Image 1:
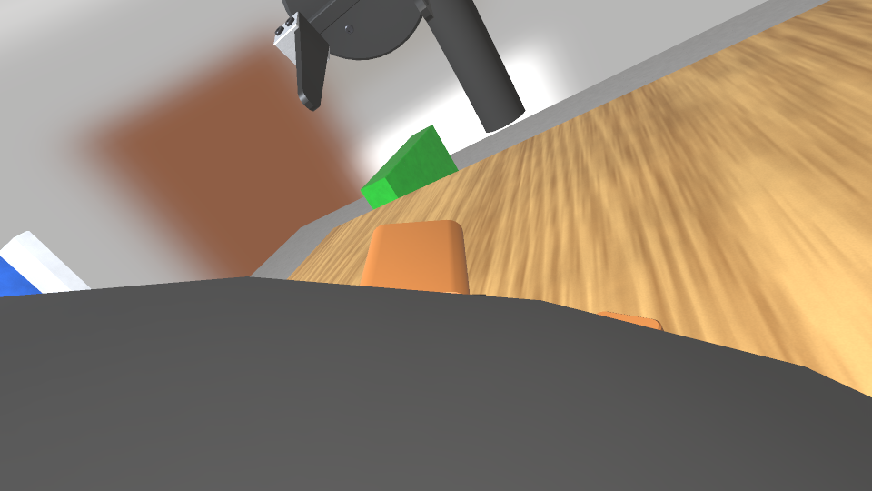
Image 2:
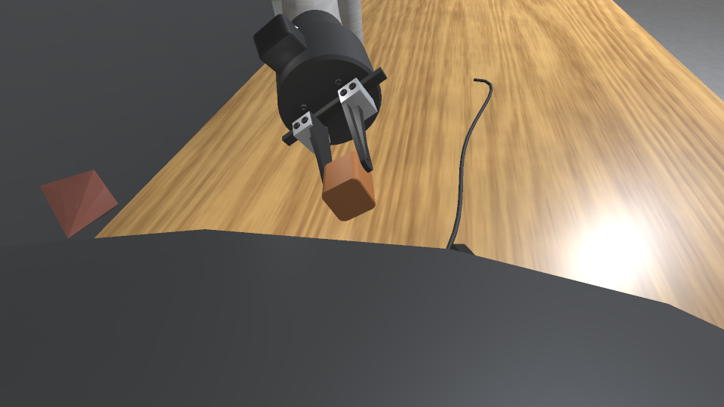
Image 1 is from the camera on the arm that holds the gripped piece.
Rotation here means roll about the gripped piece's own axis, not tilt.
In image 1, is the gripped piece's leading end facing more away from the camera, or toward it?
away
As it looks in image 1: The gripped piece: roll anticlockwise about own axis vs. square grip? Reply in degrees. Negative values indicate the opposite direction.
4.7
